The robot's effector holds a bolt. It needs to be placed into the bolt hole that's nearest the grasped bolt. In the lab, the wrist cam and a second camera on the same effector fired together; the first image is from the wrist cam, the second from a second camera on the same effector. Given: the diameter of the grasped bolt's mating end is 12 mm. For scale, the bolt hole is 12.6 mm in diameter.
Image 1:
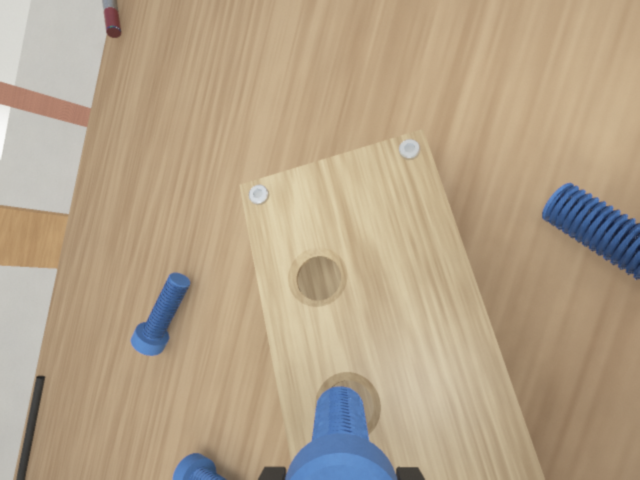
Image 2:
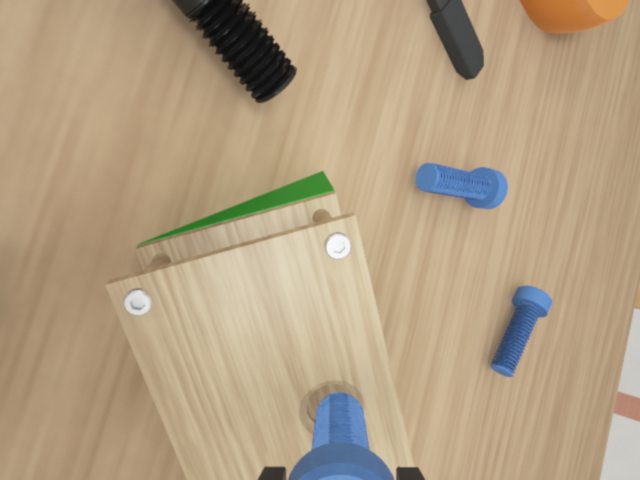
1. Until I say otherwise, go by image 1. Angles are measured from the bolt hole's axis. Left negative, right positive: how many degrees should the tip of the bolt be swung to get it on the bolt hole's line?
8.8°

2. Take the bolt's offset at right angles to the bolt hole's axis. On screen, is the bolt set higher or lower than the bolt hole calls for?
lower

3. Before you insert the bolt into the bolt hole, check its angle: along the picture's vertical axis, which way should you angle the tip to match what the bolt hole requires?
Down

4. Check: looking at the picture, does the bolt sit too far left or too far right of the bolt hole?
Too far left

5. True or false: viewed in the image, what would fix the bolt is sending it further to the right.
True
